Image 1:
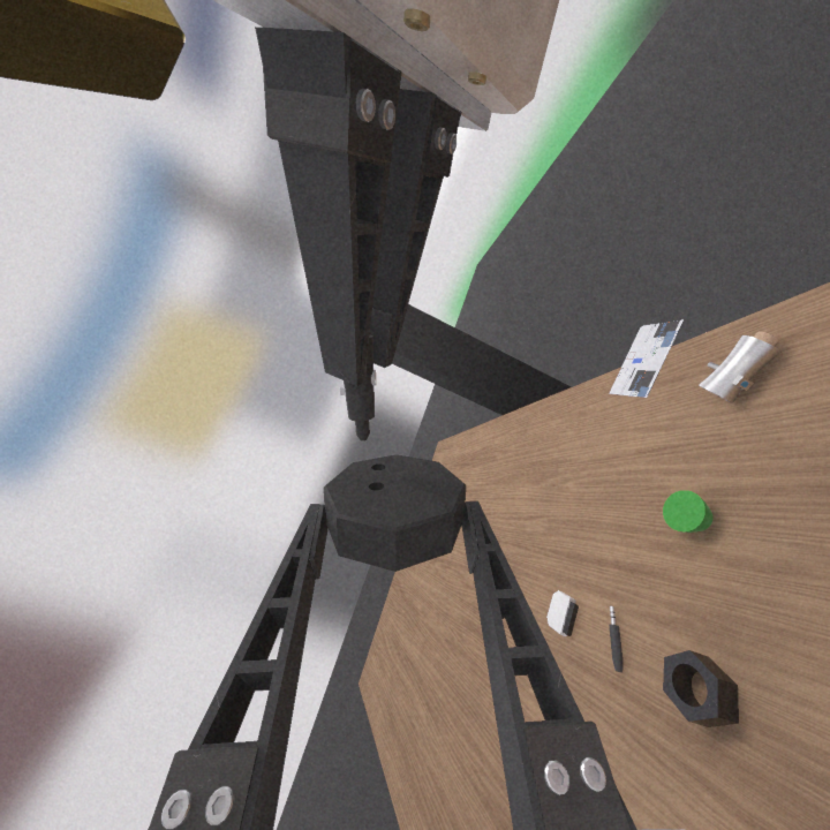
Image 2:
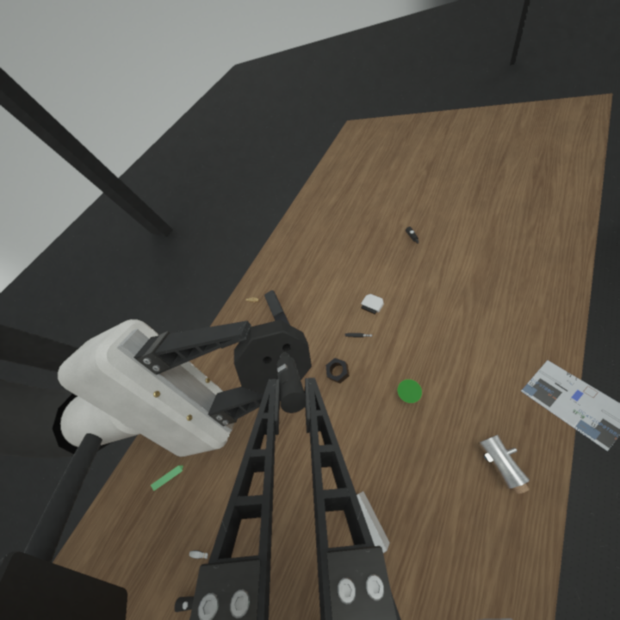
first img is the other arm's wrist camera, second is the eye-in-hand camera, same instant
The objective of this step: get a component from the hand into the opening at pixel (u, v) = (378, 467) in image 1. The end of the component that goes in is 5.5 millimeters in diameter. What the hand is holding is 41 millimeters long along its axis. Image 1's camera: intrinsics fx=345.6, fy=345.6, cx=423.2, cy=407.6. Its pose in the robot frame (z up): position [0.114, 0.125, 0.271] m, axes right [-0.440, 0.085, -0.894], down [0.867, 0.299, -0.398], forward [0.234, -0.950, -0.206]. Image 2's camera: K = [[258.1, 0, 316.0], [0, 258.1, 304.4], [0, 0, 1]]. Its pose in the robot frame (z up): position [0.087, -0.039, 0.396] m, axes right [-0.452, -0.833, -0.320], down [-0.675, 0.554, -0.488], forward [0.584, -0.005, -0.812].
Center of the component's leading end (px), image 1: [363, 439]
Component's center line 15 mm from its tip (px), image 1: [360, 404]
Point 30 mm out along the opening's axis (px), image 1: [377, 398]
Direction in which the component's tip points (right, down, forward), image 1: [0.01, 0.94, 0.34]
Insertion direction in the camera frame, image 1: [-0.03, 0.95, 0.30]
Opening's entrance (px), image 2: [286, 347]
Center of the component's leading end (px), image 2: [284, 353]
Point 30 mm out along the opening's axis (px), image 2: [296, 376]
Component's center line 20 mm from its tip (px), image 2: [288, 374]
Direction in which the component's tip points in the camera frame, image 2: [-0.22, -0.40, 0.89]
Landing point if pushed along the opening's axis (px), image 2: [280, 342]
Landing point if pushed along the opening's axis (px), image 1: [364, 468]

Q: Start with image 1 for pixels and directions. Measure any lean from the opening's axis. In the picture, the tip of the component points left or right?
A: right

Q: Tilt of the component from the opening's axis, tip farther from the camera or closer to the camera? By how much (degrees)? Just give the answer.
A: 2° farther
